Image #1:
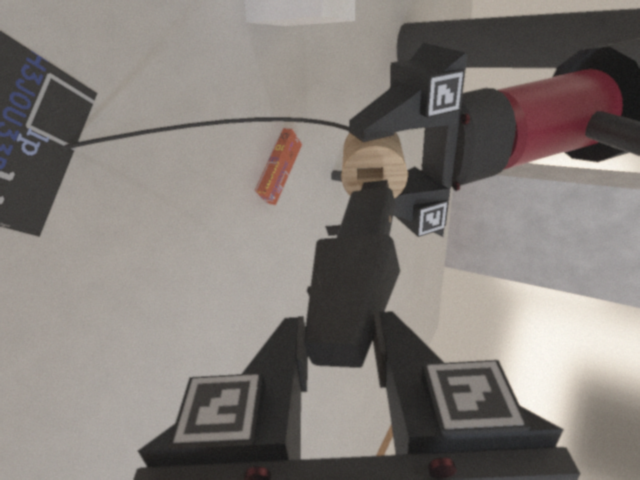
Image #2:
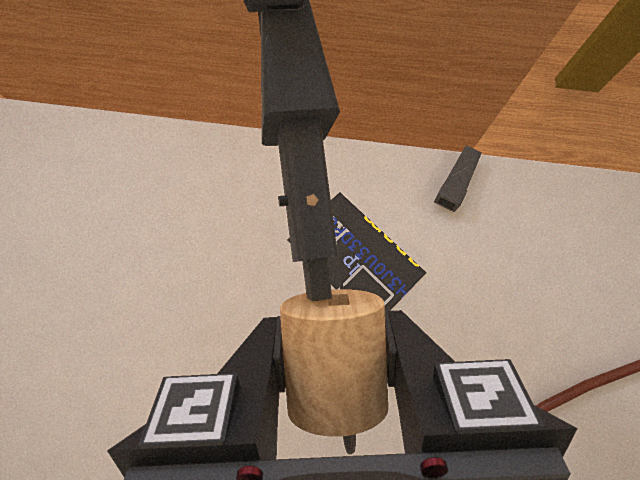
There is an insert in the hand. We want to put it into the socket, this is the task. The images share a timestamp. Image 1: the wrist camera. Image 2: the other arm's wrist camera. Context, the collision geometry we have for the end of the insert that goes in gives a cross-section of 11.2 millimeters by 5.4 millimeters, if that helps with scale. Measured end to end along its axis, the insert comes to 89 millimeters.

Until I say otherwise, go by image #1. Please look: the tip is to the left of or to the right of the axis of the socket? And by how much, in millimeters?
right, 2.4 mm
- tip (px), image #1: [376, 185]
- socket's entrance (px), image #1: [370, 173]

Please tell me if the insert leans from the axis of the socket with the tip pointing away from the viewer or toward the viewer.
toward

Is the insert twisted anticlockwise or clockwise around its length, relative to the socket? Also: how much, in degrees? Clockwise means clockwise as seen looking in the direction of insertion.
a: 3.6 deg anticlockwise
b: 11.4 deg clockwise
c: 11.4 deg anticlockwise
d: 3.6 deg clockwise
c

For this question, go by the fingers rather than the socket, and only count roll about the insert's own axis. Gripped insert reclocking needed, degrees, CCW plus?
-12.2°

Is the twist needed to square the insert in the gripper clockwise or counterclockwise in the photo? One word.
clockwise

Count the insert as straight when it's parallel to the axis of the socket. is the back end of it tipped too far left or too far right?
left

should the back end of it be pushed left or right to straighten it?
right
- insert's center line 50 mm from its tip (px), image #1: [357, 261]
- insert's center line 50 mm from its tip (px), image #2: [297, 123]
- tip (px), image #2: [319, 298]
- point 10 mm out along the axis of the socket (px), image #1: [370, 184]
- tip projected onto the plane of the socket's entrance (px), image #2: [319, 303]
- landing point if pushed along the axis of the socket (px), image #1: [376, 184]
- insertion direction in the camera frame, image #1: [0.07, -0.58, 0.81]
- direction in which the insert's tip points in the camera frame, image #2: [0.13, 0.99, -0.06]
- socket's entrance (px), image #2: [338, 299]
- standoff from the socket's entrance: 1.2 mm
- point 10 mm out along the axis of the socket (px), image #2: [336, 264]

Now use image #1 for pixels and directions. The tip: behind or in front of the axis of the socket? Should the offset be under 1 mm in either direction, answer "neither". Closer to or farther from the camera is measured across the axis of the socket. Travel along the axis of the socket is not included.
behind

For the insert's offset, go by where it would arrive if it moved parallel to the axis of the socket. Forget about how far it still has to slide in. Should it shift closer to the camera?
Yes
